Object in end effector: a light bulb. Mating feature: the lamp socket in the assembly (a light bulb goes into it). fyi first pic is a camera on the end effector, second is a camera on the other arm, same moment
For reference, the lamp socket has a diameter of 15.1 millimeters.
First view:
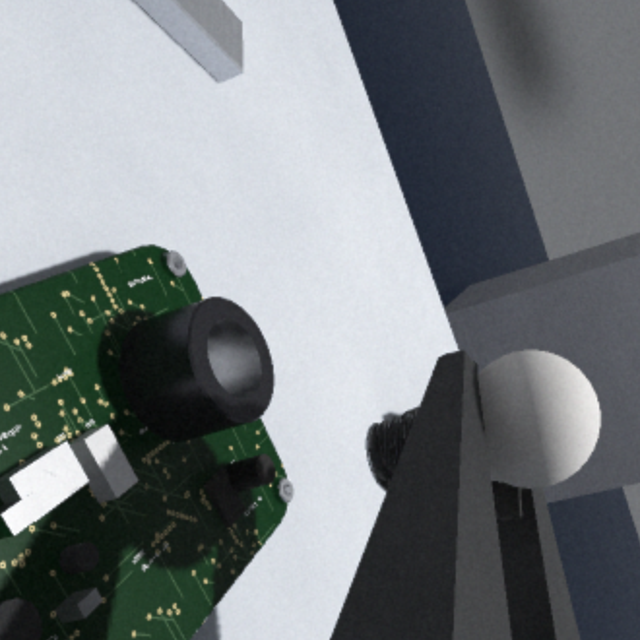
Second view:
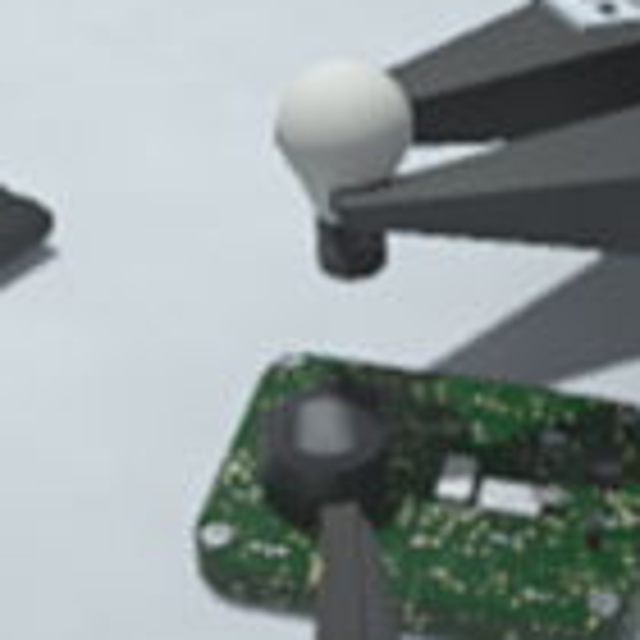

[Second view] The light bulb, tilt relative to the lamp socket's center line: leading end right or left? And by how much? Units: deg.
right, 4°
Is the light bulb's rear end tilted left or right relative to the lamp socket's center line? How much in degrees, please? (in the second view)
left, 4°
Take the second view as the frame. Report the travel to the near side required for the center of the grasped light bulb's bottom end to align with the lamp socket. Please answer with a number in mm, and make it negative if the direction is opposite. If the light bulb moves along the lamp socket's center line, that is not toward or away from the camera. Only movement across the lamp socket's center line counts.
26.1
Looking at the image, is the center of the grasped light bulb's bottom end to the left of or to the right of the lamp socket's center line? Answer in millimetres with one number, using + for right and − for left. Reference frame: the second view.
4.6
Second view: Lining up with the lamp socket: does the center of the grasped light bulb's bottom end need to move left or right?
left
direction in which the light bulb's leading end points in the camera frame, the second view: [0.11, 0.85, 0.52]
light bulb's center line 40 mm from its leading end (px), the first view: [588, 403]
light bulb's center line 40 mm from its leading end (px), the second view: [340, 75]
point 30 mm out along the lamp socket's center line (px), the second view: [327, 295]
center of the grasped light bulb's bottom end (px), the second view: [352, 264]
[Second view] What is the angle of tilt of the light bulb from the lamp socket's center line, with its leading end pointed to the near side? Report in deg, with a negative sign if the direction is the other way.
2
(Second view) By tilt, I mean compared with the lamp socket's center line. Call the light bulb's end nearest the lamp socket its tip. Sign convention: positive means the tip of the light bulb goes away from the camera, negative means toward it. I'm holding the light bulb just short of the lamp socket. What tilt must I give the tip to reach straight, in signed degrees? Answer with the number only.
2
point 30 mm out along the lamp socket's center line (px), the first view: [380, 313]
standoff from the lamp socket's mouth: 18.3 mm
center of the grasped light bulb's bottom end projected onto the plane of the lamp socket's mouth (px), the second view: [351, 340]
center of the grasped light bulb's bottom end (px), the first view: [381, 458]
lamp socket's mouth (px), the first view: [235, 358]
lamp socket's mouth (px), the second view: [325, 427]
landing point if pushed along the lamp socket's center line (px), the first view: [297, 479]
